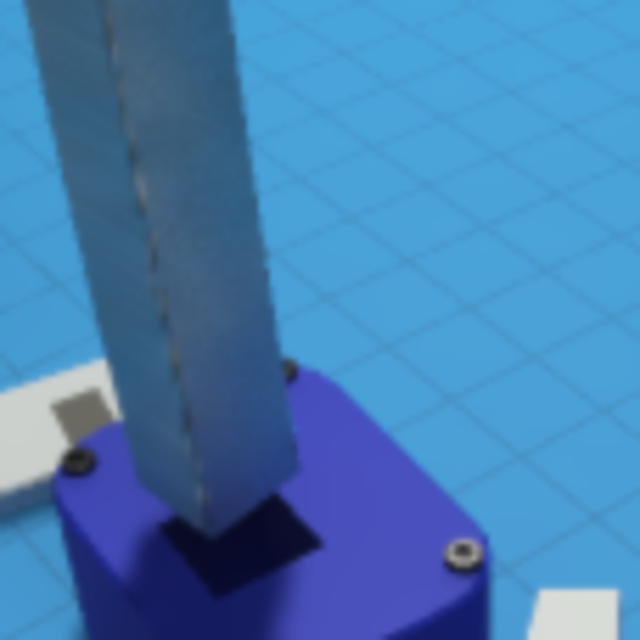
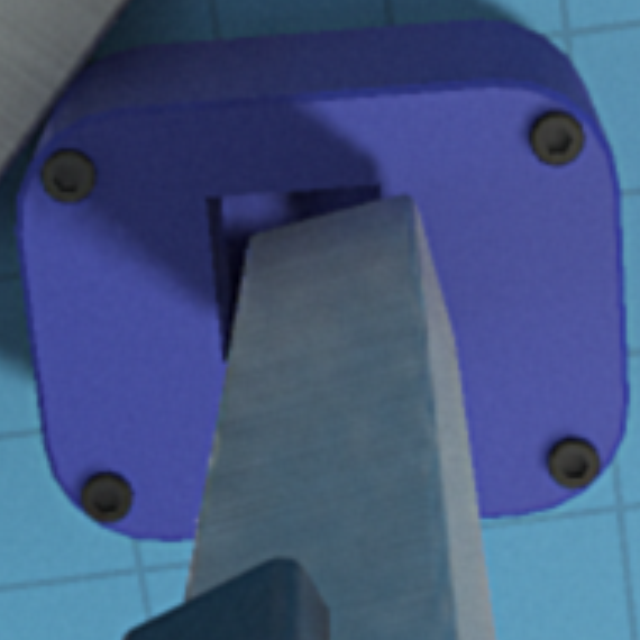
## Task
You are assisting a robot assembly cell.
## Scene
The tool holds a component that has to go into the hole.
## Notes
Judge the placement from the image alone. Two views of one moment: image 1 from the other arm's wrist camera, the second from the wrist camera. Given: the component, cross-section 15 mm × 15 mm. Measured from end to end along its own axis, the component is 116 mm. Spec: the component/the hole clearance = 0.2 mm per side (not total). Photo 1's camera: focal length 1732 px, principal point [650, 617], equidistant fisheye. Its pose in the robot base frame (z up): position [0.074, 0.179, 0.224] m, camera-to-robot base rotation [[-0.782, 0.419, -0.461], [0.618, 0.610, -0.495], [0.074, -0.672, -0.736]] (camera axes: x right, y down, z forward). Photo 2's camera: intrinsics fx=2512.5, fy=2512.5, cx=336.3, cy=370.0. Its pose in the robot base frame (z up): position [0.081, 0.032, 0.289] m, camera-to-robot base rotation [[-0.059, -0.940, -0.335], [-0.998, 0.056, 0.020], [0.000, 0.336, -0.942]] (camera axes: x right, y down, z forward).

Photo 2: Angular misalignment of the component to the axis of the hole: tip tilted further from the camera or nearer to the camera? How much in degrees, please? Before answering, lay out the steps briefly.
If it were straight, the component would be seen about 18° from end-on
It's seen about 14° from end-on
Its tail end leans 18 - 14 = 4° nearer to the camera, so its tip points further from the camera
So: 4 degrees further
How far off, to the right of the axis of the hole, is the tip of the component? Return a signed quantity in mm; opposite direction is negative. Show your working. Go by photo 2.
Tip at [352, 295], hole at [300, 274]
Gap along the axis ≈ 6.4 mm
Pushed straight in, it lands at [352, 273]
Its miss has a component of 52.1 px to the right
Scale that way ≈ 11.16 px/mm
Offset = 52.1 / 11.16 = 4.7 mm
So: 4.7
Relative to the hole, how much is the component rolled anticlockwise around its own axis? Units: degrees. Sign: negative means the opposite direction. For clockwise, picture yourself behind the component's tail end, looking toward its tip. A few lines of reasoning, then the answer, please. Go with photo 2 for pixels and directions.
Across its tip, its midline runs from [270, 317] to [435, 272]
Matched to the hole, that would run from [267, 301] to [438, 288]
So it's rolled about 11° anticlockwise
So: 11
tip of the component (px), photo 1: [218, 475]
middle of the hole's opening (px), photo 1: [239, 535]
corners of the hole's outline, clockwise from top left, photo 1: [155, 525], [262, 475], [326, 545], [216, 600]
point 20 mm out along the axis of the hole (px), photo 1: [224, 411]
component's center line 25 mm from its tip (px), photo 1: [185, 318]
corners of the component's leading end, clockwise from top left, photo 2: [245, 237], [412, 190], [458, 352], [294, 396]
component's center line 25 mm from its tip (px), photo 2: [351, 374]
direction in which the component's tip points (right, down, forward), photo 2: [0.01, -0.28, 0.96]
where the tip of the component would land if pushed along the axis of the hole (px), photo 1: [223, 512]
